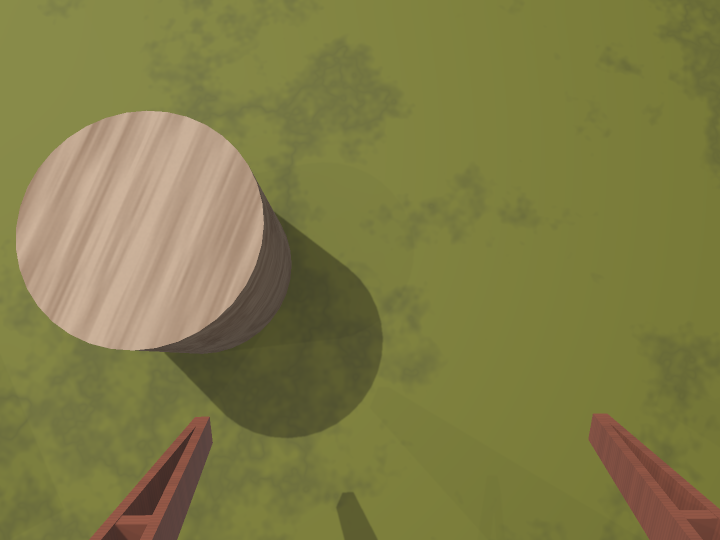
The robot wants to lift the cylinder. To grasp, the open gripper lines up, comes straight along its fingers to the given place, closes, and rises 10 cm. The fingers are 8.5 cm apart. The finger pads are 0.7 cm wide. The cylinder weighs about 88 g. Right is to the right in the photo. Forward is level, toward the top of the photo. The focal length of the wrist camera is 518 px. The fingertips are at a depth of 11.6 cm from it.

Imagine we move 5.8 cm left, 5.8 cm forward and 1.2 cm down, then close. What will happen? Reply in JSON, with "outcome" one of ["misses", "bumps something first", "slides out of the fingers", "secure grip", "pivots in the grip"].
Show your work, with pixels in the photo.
Open fingertips: (12, 197) and (334, 195)
Their height above the table: 4.2 cm
Way in: clear.
The fingers overlap it by 1.5 cm from their tips.
Width at the pads: 5.8 cm
Once gripped, the pads press on it head-on.
Weight: about 88 g
Center of mass: (178, 249)
The pads can hold that.
Answer: {"outcome": "secure grip"}
